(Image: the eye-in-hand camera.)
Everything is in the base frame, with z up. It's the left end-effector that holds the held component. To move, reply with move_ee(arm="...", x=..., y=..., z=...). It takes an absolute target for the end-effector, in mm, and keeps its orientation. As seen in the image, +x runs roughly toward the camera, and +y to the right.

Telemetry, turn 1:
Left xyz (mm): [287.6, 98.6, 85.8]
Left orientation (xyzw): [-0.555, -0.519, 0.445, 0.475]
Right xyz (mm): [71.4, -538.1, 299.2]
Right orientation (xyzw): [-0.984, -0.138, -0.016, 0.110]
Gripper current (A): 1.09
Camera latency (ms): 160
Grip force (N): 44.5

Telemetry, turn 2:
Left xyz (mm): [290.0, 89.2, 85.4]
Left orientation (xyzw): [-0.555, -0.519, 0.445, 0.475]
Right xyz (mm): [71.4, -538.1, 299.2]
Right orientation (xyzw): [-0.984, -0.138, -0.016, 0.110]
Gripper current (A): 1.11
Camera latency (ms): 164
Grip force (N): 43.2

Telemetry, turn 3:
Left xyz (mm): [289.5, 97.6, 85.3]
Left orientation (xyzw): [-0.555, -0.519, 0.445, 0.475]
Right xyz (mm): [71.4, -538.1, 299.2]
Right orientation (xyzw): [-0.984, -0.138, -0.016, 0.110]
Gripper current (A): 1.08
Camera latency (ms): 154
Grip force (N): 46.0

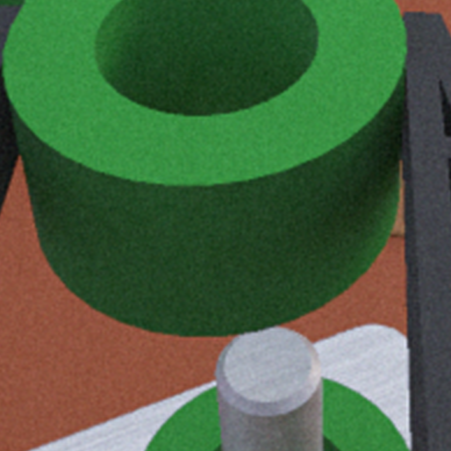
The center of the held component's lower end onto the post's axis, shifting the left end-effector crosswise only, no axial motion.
move_ee(arm="left", x=291.2, y=101.9, z=85.3)
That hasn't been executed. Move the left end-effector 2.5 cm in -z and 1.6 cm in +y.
move_ee(arm="left", x=289.5, y=113.6, z=60.3)
